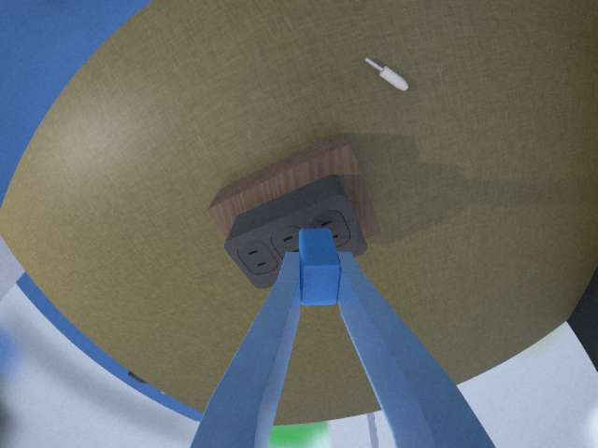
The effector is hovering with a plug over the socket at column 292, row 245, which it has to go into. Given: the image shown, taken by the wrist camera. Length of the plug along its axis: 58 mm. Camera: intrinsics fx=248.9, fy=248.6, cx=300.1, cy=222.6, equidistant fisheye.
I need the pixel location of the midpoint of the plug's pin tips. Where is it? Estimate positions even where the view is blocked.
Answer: (312, 232)
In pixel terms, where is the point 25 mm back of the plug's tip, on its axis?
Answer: (315, 252)
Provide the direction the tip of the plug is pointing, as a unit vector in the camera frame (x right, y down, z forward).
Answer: [-0.03, -0.44, 0.90]
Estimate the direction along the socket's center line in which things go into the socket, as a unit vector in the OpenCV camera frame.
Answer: [-0.01, -0.52, 0.85]
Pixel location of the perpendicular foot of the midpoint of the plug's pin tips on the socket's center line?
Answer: (292, 248)
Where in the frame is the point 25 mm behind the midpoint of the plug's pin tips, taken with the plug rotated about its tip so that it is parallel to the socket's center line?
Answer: (314, 255)
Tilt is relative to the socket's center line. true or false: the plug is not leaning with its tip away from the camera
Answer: false
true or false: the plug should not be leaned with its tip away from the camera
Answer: true
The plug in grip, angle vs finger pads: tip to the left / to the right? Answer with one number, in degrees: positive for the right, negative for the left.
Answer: -2
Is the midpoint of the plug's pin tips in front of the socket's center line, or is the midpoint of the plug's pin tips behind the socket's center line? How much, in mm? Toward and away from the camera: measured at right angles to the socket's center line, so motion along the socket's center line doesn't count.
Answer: 13.5 mm in front
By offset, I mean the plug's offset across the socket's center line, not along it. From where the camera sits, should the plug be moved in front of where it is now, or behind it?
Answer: behind
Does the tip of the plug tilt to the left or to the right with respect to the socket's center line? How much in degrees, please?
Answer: 1° left
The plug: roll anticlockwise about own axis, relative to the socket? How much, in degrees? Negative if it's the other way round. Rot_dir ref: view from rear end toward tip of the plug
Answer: -25
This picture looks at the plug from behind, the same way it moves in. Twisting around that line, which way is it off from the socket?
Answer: Clockwise.
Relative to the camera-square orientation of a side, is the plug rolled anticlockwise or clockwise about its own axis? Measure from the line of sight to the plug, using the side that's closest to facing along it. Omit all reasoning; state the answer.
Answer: Clockwise
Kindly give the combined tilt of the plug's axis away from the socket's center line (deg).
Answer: 5
